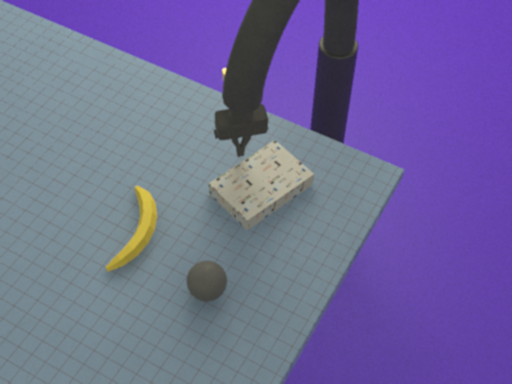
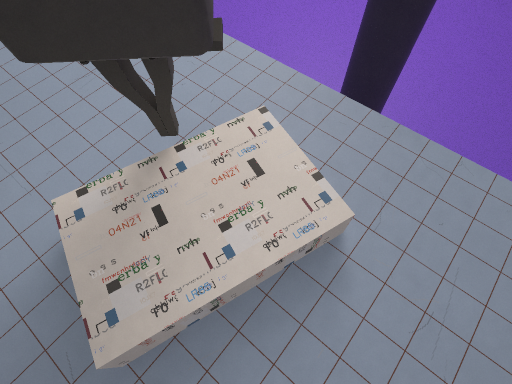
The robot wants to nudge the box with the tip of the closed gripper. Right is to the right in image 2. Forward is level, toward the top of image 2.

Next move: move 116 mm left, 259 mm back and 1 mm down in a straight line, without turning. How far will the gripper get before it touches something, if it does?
About 16 mm
